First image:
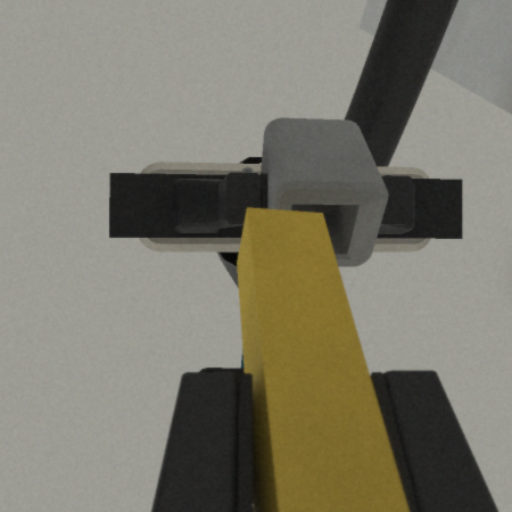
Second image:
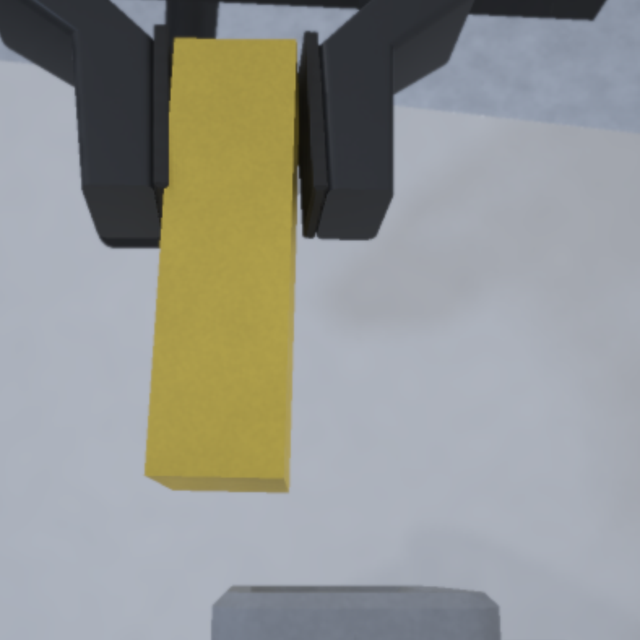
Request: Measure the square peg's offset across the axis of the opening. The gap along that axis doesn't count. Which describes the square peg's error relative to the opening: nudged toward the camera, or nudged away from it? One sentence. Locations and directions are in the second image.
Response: It's nudged away from the camera.
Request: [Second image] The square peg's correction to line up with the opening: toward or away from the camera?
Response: Toward
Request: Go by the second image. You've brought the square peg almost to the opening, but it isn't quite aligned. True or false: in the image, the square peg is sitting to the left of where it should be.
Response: True
